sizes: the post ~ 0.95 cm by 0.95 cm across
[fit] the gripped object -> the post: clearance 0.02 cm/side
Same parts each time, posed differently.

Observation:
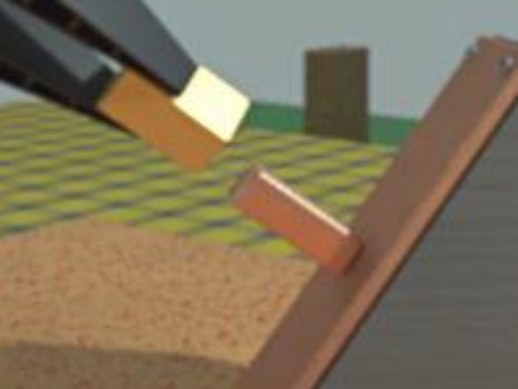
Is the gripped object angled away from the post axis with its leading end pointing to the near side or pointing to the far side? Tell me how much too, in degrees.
0 degrees
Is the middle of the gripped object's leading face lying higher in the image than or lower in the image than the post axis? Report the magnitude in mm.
higher, 5.3 mm
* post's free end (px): (239, 181)
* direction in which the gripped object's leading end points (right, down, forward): [0.80, 0.59, 0.14]

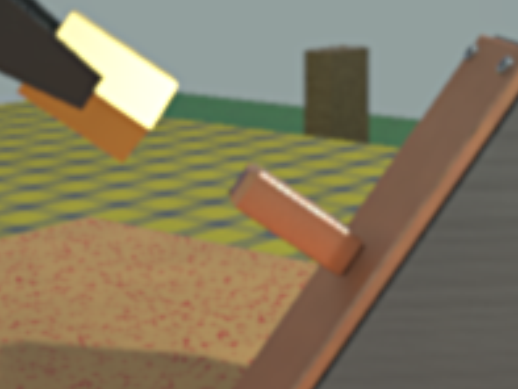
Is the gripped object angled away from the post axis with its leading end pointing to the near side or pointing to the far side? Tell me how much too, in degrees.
0 degrees
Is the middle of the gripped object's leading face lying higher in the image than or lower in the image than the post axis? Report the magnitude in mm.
0.0 mm
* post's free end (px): (239, 181)
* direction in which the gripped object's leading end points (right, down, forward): [0.81, 0.57, 0.14]
